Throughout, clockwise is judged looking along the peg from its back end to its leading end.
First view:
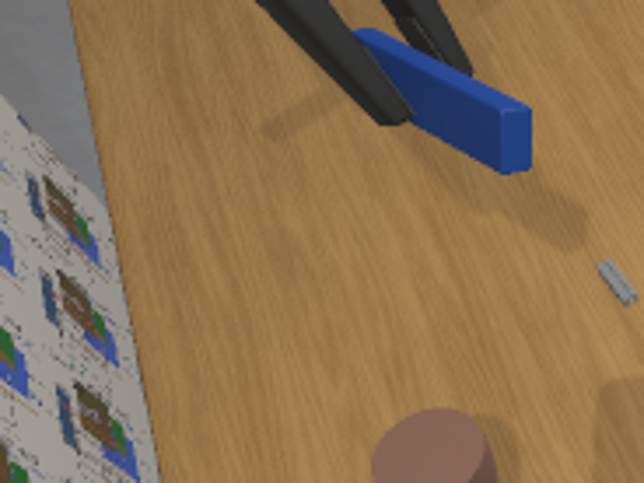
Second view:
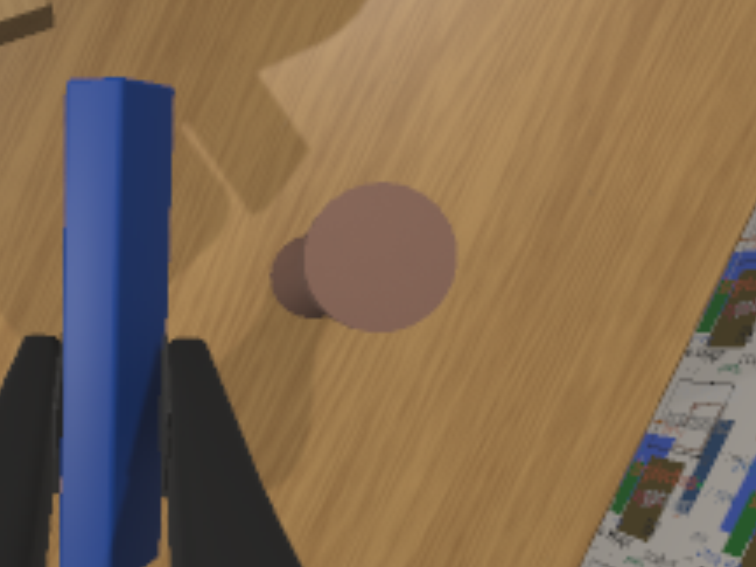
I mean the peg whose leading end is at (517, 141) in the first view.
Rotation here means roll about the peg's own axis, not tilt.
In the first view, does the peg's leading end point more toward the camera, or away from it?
toward
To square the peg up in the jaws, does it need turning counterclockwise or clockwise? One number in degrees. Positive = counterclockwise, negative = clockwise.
-27
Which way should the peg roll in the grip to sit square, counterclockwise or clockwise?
clockwise
